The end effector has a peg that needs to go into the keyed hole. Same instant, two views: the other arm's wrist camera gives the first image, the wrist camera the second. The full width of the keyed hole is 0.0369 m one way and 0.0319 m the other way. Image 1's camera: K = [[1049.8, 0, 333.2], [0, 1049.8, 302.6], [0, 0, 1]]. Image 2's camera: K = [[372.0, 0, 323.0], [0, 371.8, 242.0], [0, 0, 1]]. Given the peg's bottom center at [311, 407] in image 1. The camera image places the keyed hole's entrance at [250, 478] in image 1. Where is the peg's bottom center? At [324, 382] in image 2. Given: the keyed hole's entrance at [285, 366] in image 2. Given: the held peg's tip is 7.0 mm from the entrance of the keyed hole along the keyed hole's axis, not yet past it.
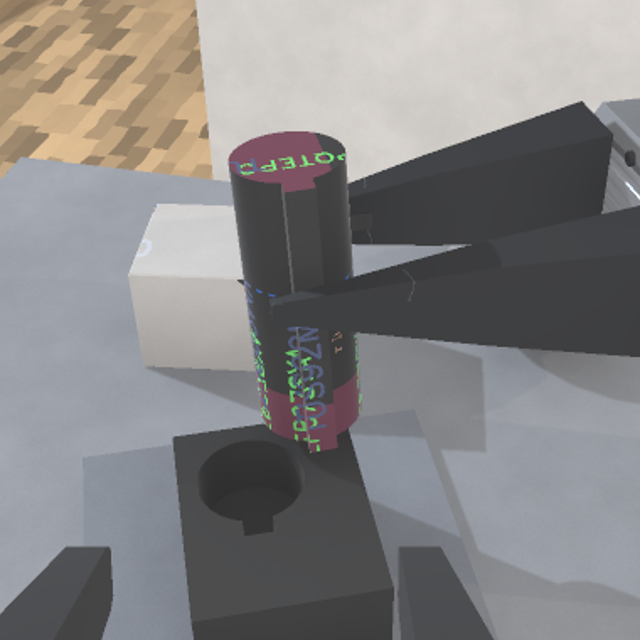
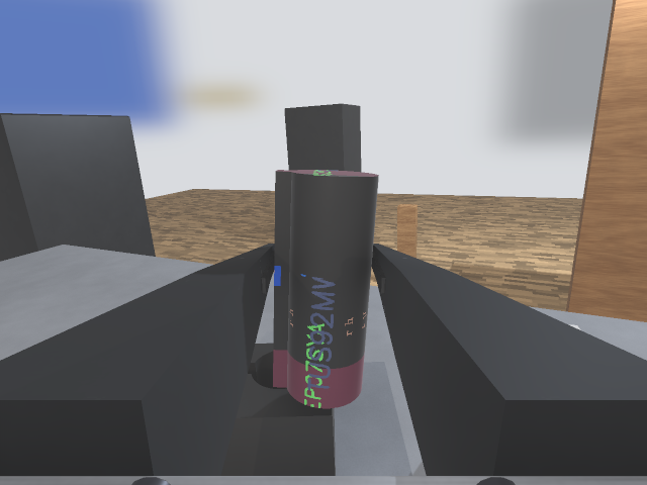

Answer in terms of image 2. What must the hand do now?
Tilt the peg's top 5° left, pivoting on its bottom. Move the peg 16.6 mm left and 23.8 mm to the far side. Then push it straight in.
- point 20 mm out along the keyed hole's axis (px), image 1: [246, 431]
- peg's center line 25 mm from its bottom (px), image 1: [305, 341]
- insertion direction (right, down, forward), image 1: [0.01, 0.79, 0.62]
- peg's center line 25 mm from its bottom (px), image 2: [326, 327]
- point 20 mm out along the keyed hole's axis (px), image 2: [281, 329]
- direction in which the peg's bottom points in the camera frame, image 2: [-0.04, 0.97, 0.25]
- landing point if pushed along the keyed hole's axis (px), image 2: [324, 397]
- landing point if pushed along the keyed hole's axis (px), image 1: [312, 423]
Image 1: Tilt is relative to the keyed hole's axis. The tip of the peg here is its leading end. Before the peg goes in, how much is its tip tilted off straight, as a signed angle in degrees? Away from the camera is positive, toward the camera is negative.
-5°
